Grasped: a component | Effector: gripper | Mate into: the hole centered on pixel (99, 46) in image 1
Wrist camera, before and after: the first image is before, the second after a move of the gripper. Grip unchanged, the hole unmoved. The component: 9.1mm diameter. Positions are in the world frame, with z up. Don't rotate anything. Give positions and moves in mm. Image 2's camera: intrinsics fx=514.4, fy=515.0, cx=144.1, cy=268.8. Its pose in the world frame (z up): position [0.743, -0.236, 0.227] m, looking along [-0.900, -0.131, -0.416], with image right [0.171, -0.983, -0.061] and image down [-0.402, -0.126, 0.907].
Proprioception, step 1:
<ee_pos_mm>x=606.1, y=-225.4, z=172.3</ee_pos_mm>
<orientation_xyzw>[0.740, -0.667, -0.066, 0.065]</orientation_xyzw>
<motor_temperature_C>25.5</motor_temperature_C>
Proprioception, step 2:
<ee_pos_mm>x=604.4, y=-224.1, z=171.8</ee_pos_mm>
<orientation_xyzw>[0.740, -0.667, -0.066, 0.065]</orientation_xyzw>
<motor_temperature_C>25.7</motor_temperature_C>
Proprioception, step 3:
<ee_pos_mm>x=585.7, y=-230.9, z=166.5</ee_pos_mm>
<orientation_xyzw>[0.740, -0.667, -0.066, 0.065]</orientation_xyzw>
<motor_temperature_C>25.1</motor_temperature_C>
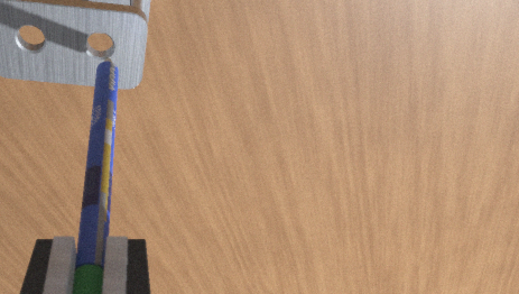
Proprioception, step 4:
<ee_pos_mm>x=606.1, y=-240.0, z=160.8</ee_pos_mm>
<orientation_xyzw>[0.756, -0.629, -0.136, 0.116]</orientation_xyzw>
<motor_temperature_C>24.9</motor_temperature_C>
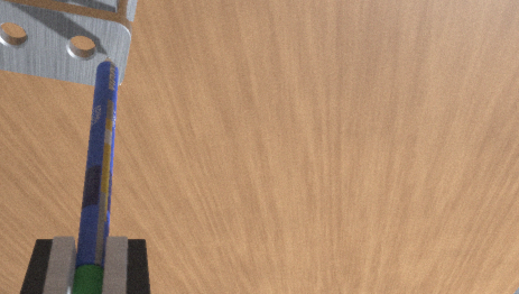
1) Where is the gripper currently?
x=606.1, y=-240.0, z=160.8
